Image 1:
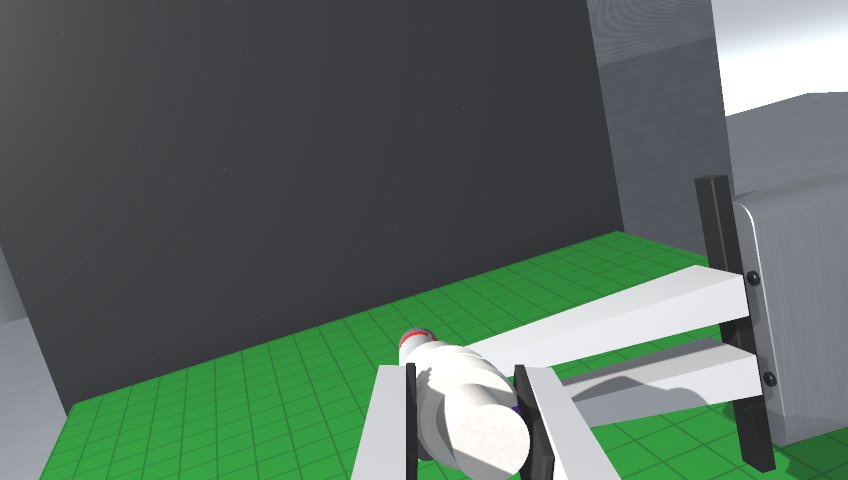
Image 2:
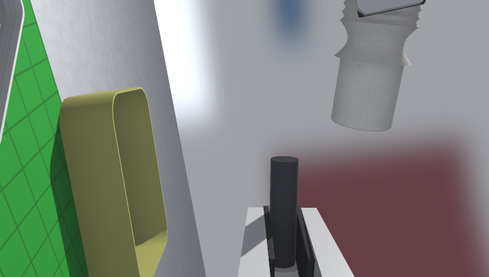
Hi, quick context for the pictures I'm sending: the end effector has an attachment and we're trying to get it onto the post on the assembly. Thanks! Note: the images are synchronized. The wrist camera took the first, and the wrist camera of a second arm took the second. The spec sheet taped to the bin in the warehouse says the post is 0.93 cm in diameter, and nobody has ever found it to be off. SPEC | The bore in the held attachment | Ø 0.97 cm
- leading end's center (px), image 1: (436, 376)
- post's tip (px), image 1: (426, 445)
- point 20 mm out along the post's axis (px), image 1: (429, 477)
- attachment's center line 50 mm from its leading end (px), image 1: (481, 431)
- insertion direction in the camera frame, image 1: [-0.03, -0.12, 0.99]
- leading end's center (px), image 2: (360, 122)
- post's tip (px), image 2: (284, 159)
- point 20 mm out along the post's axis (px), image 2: (286, 98)
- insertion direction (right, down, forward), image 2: [-0.01, 0.98, 0.18]
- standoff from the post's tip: 13.3 mm
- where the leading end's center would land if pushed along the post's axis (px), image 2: (358, 164)
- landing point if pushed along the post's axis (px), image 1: (434, 361)
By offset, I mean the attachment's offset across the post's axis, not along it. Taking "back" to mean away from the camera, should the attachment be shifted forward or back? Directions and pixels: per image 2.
back
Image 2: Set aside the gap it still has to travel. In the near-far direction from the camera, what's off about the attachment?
It's too near the camera.
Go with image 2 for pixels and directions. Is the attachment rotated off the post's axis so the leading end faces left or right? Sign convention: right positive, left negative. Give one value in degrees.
-6
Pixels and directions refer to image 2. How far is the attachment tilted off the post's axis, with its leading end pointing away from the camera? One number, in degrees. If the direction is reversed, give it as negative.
7
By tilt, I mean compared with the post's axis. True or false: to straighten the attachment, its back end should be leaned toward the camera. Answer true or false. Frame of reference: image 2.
false
